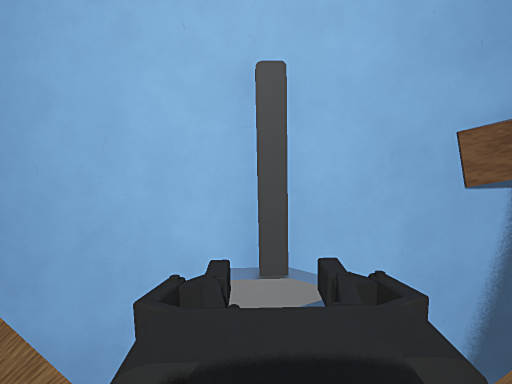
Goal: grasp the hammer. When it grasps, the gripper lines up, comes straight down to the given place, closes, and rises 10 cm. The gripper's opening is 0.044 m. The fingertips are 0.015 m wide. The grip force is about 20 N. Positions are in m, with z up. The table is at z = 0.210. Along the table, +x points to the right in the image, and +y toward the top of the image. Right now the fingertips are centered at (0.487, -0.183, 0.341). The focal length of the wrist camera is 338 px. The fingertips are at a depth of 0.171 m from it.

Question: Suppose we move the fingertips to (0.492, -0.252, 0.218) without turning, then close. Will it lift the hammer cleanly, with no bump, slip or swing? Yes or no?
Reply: No
